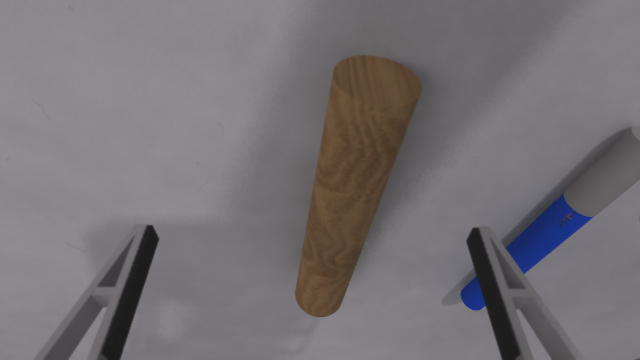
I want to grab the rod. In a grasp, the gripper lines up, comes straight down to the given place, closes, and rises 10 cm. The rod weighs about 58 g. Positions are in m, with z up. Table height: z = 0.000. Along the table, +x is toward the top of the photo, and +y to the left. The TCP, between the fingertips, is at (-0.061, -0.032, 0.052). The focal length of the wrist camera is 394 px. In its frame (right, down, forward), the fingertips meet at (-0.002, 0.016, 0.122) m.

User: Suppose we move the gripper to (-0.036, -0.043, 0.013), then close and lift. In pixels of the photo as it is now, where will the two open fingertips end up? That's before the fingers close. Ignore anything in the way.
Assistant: (200, 90) and (493, 94)

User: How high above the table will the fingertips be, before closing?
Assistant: 0.013 m

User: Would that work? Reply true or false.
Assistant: true

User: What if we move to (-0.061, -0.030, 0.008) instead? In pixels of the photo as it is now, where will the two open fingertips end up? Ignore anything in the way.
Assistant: (184, 136) and (435, 138)

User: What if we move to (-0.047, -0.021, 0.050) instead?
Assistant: (108, 197) and (444, 199)

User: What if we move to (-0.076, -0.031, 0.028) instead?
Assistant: (185, 202) and (439, 204)

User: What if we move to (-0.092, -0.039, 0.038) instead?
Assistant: (209, 247) and (456, 249)

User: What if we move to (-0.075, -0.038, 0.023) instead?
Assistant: (204, 189) and (454, 191)

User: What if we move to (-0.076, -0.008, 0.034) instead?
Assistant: (118, 214) and (381, 216)
